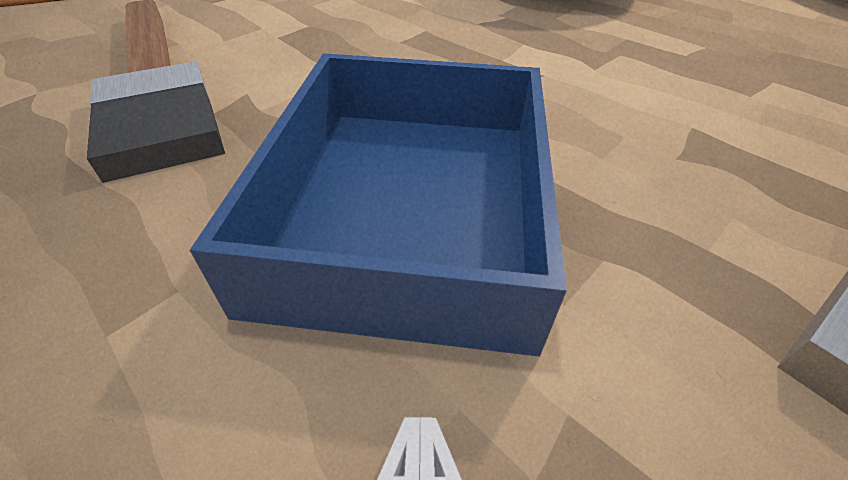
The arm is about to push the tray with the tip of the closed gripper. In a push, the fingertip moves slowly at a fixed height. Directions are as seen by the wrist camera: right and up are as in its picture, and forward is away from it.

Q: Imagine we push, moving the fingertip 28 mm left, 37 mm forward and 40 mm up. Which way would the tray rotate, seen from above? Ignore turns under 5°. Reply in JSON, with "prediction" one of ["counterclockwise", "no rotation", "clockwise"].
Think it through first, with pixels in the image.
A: The push goes from (420, 427) to (336, 259).
In the image, it goes mostly up.
The center of mass is at (409, 184). Projected to the push's height, it's at (409, 195).
The push's line passes left of the center of mass.
Pushing up, left of the center of mass, turns it clockwise.
Answer: {"prediction": "clockwise"}
